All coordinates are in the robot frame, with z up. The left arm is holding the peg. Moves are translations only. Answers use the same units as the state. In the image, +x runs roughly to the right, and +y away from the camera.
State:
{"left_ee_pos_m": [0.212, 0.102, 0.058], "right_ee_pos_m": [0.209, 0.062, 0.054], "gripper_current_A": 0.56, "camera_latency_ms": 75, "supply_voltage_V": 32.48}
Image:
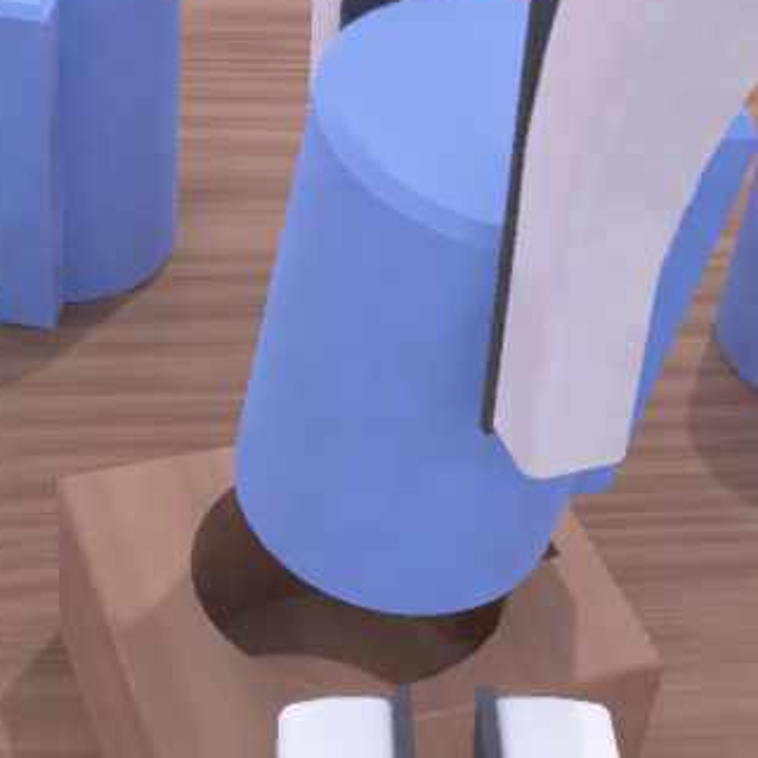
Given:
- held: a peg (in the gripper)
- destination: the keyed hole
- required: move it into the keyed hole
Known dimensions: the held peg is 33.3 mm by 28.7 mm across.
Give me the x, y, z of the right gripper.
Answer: [0.209, 0.062, 0.054]
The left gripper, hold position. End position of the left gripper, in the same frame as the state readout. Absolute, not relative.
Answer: [0.212, 0.102, 0.058]
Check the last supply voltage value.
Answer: 32.48 V
